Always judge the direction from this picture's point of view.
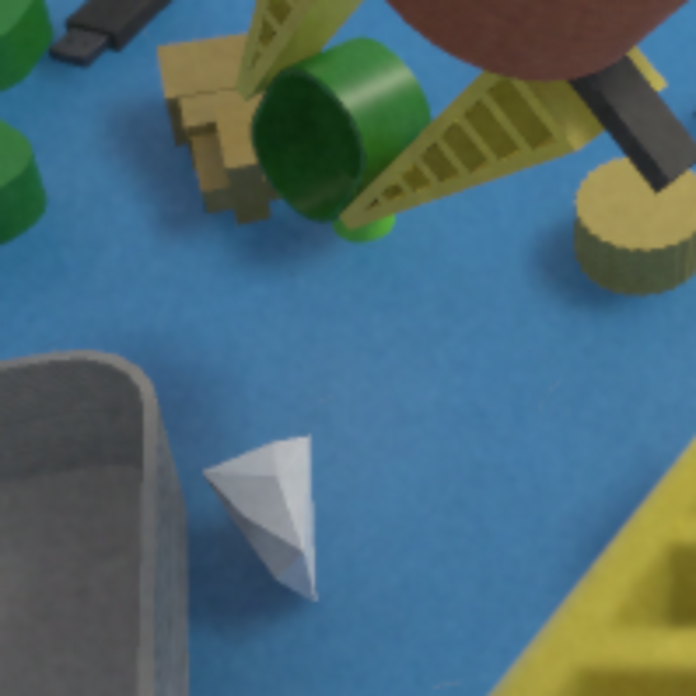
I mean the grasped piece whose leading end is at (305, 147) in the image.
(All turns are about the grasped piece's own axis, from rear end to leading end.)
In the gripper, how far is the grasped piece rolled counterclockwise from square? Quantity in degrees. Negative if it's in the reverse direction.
9
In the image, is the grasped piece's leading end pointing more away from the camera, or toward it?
toward
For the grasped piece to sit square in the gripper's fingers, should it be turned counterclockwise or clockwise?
clockwise
